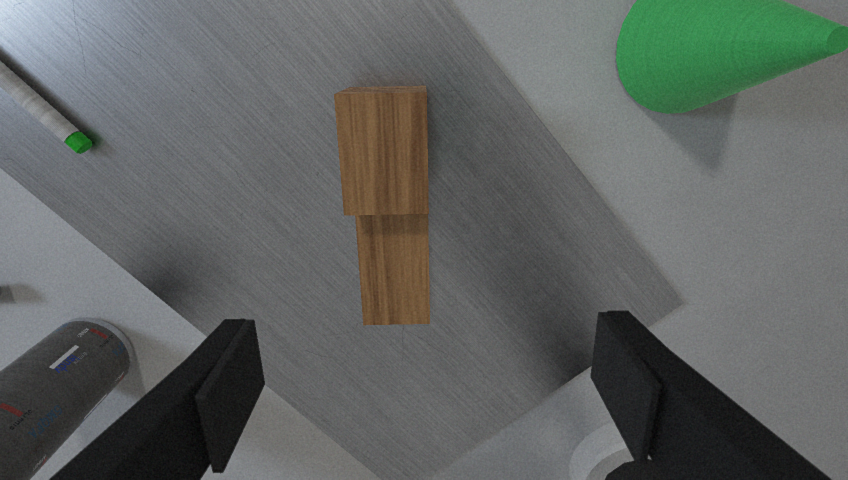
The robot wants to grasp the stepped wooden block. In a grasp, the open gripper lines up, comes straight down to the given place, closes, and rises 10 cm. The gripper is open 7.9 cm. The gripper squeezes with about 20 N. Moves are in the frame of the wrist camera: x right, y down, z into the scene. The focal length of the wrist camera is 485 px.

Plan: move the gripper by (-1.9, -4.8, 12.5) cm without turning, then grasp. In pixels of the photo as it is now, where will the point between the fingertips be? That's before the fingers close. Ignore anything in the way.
(387, 194)

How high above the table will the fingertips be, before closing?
5.4 cm

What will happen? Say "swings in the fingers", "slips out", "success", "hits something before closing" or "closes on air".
closes on air

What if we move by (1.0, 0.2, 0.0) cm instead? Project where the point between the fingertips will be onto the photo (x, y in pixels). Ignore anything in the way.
(470, 357)

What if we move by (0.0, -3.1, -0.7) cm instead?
(427, 214)

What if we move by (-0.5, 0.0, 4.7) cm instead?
(410, 316)
